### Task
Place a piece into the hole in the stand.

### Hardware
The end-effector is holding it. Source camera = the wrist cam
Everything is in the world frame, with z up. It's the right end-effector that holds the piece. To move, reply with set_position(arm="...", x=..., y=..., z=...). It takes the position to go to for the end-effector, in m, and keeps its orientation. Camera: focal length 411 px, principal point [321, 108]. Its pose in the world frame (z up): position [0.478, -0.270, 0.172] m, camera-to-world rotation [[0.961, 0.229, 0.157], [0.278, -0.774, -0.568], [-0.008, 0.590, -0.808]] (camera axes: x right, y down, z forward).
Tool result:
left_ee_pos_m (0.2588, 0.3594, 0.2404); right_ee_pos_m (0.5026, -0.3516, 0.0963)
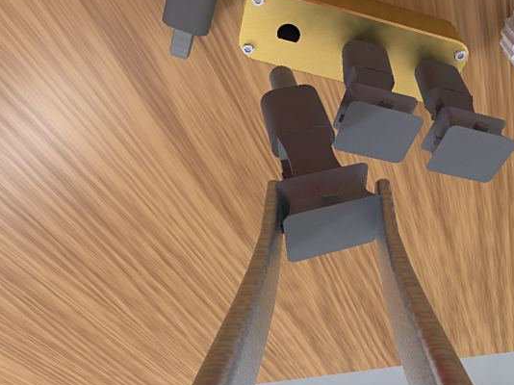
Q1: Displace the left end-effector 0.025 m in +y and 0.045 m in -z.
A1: set_position(arm="left", x=0.2588, y=0.3844, z=0.1954)
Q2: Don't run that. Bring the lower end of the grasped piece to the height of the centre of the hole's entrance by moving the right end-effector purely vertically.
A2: set_position(arm="right", x=0.5026, y=-0.3516, z=0.0713)
